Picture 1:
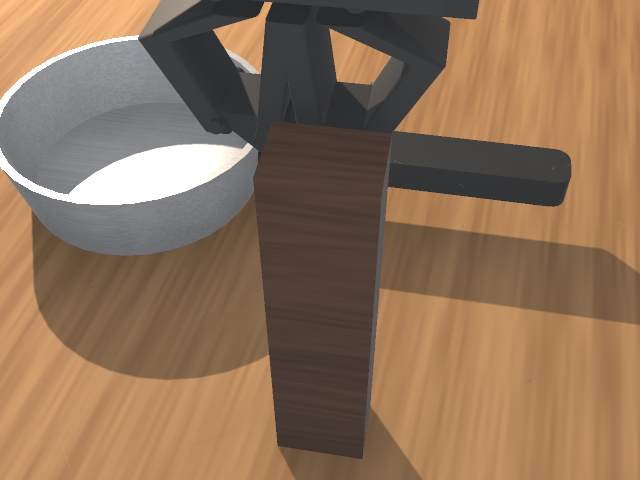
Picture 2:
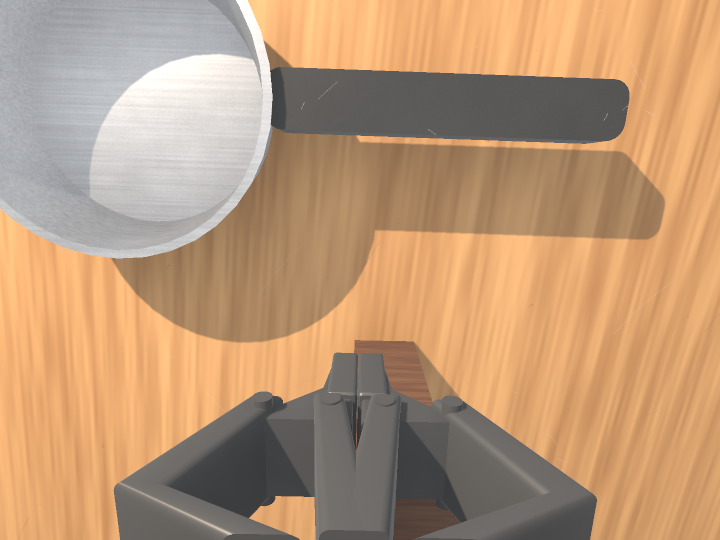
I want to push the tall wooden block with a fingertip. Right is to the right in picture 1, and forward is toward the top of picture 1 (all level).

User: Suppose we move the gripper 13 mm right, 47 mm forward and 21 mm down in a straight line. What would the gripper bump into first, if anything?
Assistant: Nothing
